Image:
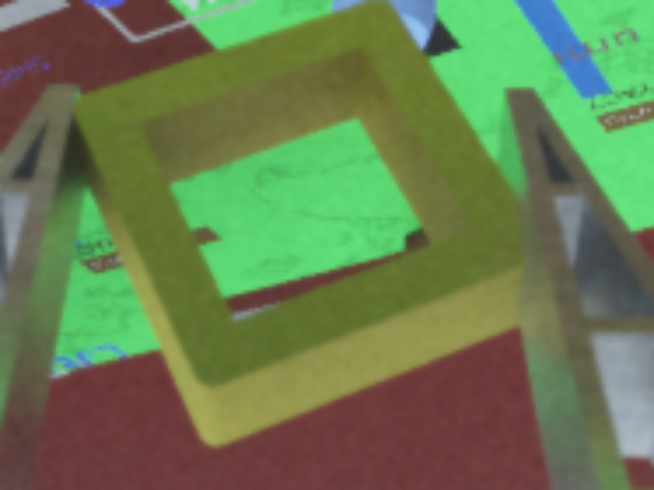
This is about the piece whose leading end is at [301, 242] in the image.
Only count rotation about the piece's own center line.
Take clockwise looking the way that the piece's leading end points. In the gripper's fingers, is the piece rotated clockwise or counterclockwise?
counterclockwise
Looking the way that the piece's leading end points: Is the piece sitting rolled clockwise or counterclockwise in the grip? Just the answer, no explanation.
counterclockwise
